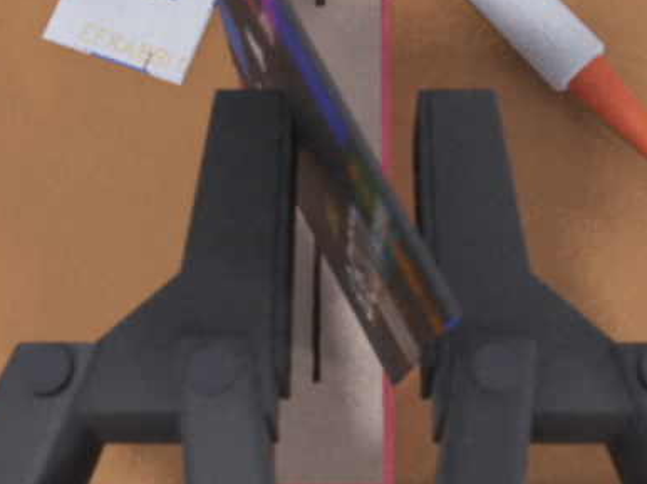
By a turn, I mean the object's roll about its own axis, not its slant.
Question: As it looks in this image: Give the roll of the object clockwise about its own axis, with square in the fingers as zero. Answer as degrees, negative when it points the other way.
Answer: -28
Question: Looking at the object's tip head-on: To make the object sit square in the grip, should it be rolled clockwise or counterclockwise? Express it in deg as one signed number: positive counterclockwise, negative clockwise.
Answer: 28
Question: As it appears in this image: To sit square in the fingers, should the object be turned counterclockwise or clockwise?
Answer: Clockwise
